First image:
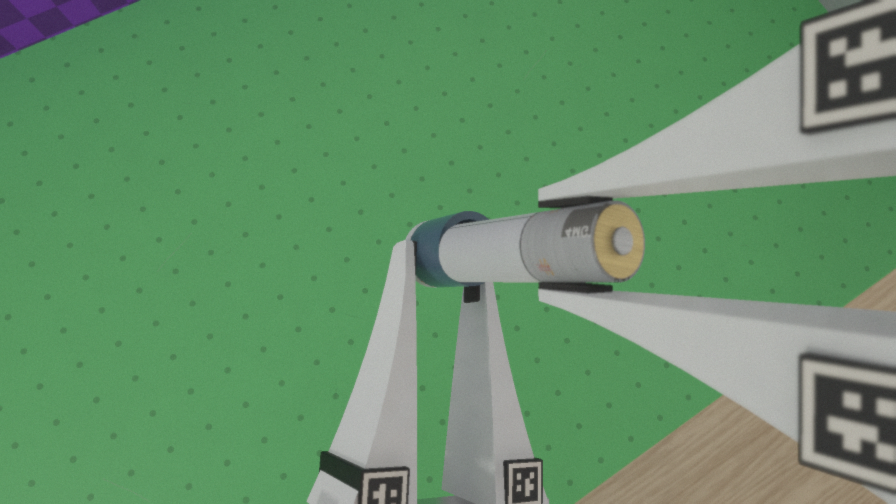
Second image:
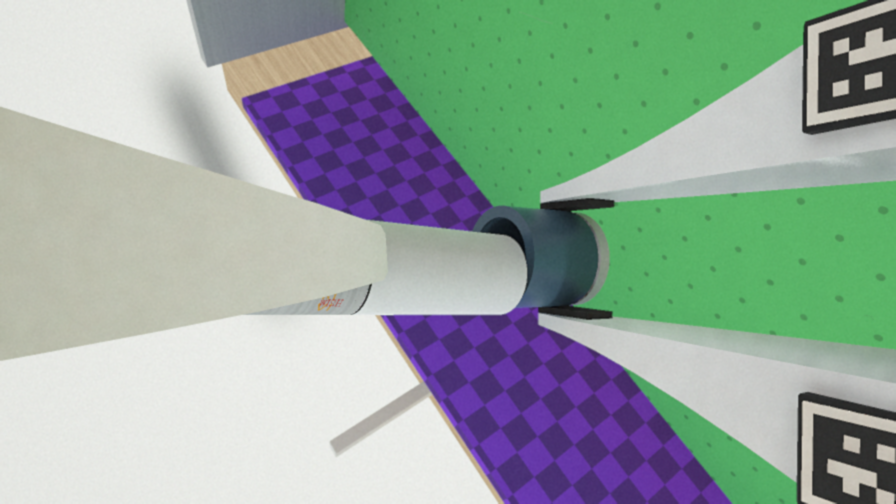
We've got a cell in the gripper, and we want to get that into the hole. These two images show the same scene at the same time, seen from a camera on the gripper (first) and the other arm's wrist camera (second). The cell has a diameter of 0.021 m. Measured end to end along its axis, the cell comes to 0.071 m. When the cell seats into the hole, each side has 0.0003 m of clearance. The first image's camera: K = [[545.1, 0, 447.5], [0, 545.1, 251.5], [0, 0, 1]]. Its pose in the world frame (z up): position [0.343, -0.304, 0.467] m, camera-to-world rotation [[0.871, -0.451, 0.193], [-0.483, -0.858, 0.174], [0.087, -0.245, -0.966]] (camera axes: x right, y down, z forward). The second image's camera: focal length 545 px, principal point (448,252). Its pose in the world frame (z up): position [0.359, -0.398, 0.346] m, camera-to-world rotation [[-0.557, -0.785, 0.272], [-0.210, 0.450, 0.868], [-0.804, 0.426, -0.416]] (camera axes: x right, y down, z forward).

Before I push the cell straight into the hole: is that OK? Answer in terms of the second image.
Not yet. Tilt the cell's rear end 3° toward the bottom of the picture, pivoting on its leading end. Shift the cell 4.7 mm toward the top of the picture and 2.5 mm further from the camera. Then guide it straight in.
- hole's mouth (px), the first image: (471,248)
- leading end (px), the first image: (462,253)
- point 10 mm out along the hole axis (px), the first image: (487,245)
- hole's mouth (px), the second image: (498,257)
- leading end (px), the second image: (500,274)
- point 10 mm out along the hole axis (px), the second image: (468,256)
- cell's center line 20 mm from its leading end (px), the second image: (438,271)
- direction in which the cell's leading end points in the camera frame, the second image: [0.81, 0.07, 0.59]
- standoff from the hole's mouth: 1.5 mm
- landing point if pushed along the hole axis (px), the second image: (504,274)
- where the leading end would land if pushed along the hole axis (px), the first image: (460,253)
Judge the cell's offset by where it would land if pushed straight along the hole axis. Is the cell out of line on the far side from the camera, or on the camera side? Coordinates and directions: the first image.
On the camera side, 5.2 mm.
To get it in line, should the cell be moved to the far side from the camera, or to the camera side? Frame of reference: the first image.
To the far side from the camera, 5.2 mm.
